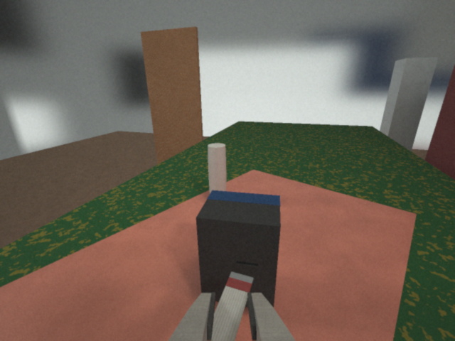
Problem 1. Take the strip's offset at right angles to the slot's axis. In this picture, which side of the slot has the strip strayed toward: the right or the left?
It has strayed toward the left.
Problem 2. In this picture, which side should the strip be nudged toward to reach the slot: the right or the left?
It should be nudged toward the right.
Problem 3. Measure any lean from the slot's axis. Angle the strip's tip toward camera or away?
away
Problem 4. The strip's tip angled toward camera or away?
toward
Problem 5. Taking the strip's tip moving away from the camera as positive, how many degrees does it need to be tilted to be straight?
6°
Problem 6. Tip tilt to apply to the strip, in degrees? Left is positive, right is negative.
+8°
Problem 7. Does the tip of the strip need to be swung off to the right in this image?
No.
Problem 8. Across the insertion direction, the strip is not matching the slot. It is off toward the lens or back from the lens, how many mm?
Toward the lens, 9.8 mm.
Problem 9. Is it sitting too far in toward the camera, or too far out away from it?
Too far in toward the camera
